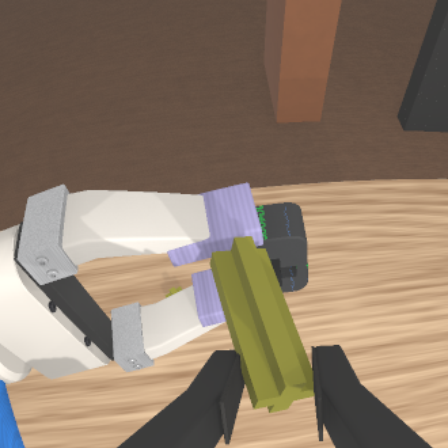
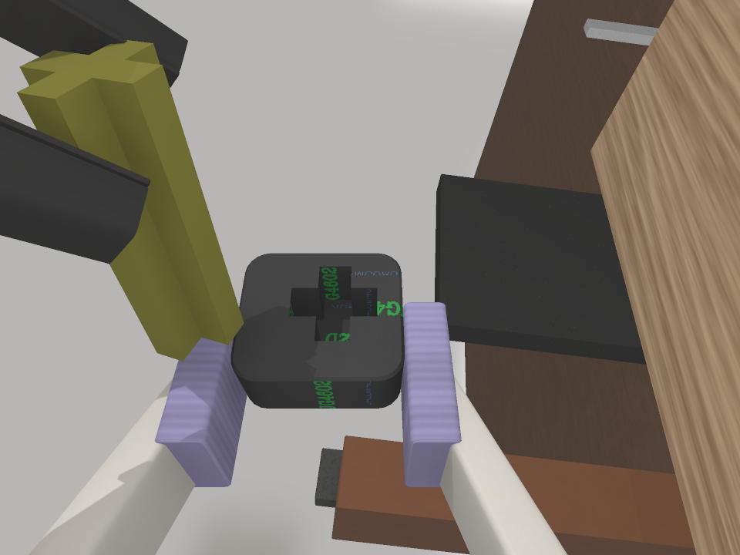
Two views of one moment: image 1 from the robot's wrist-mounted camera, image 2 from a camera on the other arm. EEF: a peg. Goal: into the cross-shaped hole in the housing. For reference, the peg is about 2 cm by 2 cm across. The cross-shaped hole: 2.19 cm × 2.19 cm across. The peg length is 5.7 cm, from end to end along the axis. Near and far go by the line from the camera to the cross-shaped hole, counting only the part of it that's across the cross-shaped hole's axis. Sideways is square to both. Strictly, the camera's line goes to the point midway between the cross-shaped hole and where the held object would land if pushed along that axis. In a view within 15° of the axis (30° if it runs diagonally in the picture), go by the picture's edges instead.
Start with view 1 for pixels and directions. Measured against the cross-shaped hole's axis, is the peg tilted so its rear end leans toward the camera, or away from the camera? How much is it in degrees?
toward, 2°
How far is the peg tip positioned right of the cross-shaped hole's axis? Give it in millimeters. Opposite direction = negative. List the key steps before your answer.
Tip at [237, 255], cross-shaped hole at [271, 274]
Gap along the axis ≈ 9.5 mm
Pushed straight in, it lands at [236, 235]
Its miss has a component of 31.3 px left
Scale that way ≈ 2.48 px/mm
Offset = 31.3 / 2.48 = 12.6 mm
=> -12.6
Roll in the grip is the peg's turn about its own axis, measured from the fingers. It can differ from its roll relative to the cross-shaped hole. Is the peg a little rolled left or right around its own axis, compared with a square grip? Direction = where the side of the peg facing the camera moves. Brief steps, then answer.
Across its tip, its midline runs from [211, 257] to [263, 254]
Square in the fingers, that would run from [211, 263] to [263, 248]
So it's rolled about 20° right
=> right
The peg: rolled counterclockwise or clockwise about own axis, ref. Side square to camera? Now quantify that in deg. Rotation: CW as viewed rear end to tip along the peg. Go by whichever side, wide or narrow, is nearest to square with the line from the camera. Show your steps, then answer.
Across its tip, its midline runs from [211, 257] to [263, 254]
Square to the camera, that would run from [211, 264] to [263, 247]
So it's rolled about 23° clockwise
=> clockwise, 23°
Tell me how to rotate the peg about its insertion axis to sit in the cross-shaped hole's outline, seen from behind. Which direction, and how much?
Counterclockwise, 20 degrees
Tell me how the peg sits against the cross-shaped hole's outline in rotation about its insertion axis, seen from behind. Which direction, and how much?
Clockwise, 20 degrees
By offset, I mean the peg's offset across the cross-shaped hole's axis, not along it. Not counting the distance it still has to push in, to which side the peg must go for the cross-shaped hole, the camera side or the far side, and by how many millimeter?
To the far side, 28.7 mm.
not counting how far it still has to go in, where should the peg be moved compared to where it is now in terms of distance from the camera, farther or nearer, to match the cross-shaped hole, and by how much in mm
farther, 28.7 mm
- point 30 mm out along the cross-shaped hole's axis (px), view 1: [279, 336]
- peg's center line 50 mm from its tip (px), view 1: [279, 379]
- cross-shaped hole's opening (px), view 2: [333, 302]
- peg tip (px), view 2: [197, 322]
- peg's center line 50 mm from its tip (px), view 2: [108, 109]
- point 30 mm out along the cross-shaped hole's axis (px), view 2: [324, 224]
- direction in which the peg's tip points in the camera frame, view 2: [0.03, 0.71, 0.70]
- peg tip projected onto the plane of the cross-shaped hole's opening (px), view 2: [208, 342]
